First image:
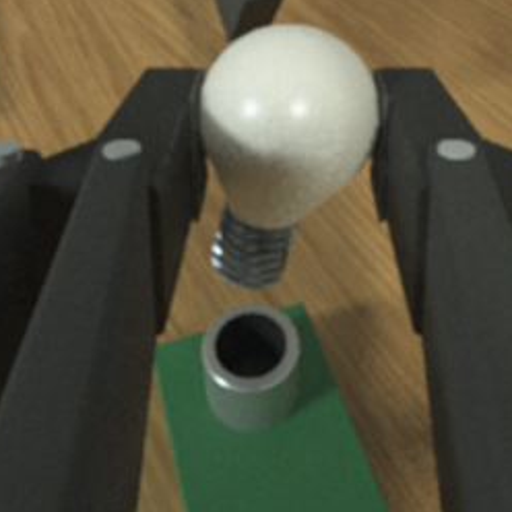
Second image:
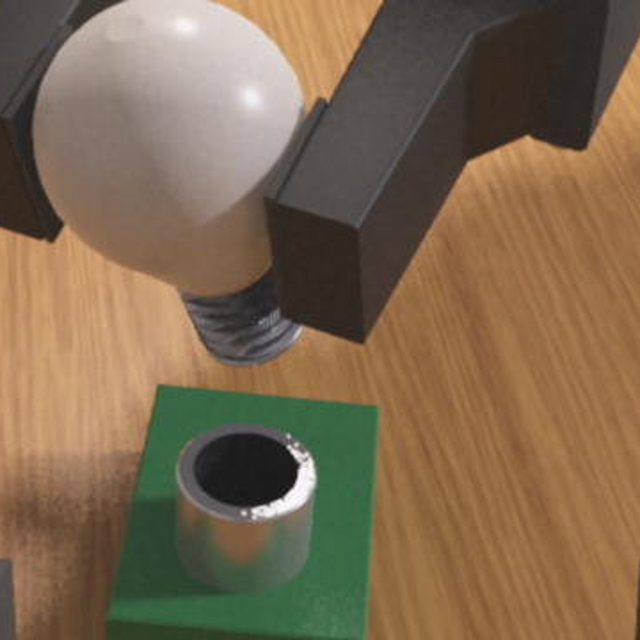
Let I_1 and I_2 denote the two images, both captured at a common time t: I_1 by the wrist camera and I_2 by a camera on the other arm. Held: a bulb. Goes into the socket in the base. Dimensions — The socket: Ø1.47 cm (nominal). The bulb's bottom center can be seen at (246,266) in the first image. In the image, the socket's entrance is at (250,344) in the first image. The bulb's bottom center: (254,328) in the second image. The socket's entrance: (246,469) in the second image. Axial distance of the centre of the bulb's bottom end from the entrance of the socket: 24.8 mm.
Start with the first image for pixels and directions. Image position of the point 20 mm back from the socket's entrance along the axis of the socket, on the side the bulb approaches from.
(247,281)
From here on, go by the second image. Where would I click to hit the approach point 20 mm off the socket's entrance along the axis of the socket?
(252,359)
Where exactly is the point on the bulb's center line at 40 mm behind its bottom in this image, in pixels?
(147,79)
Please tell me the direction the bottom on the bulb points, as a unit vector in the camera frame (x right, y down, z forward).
[0.25, 0.59, 0.77]
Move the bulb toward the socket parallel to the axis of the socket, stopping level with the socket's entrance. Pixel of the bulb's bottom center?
(247,467)
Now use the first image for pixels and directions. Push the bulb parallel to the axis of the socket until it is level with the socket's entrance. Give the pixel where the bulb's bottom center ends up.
(250,346)
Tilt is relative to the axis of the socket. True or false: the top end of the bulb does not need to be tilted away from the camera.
True
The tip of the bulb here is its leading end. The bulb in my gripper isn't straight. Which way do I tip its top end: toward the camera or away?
Toward the camera.
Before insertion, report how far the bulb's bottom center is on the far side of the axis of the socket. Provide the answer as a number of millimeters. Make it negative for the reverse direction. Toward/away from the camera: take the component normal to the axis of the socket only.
-0.4
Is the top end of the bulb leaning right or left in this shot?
Right.
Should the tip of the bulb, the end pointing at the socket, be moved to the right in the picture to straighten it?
Yes
